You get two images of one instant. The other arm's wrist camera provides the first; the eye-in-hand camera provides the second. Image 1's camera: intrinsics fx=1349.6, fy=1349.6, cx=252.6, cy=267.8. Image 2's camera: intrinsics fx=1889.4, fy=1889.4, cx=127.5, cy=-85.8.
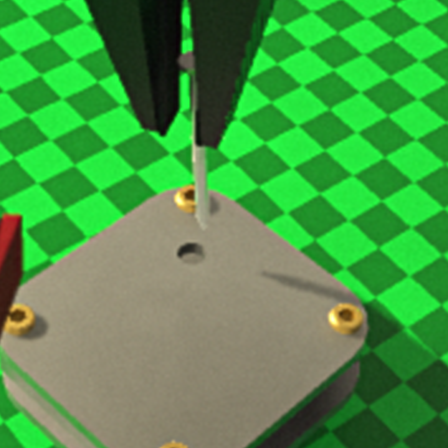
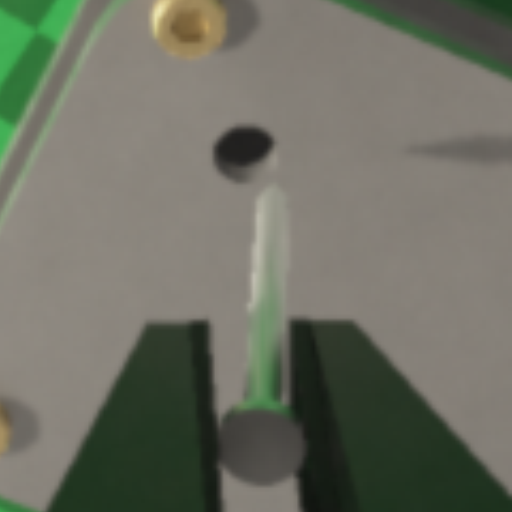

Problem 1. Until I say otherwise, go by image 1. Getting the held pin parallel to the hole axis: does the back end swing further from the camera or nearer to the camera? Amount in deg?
6° nearer
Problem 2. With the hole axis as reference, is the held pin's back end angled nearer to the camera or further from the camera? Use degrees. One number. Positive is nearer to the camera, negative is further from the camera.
-6
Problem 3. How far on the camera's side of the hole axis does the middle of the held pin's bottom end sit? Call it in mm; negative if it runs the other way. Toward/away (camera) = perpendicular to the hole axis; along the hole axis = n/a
0.0
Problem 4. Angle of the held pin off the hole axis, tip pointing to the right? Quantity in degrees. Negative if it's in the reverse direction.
+4
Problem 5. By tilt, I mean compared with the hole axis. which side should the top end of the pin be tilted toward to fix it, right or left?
right
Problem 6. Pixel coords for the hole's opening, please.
[192, 253]
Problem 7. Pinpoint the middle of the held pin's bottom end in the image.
[203, 230]
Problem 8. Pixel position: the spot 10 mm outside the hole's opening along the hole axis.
[193, 213]
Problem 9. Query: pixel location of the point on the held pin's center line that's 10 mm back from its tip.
[201, 184]
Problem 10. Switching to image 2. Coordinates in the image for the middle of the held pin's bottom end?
[274, 184]
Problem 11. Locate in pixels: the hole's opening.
[245, 154]
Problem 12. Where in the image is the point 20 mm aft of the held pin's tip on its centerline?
[267, 319]
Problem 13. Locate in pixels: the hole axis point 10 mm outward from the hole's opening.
[253, 221]
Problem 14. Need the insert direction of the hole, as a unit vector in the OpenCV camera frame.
[0.00, -0.35, 0.94]
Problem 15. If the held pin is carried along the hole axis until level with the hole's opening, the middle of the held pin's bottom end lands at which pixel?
[268, 146]
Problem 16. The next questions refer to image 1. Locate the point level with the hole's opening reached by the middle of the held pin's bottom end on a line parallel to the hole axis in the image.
[202, 253]
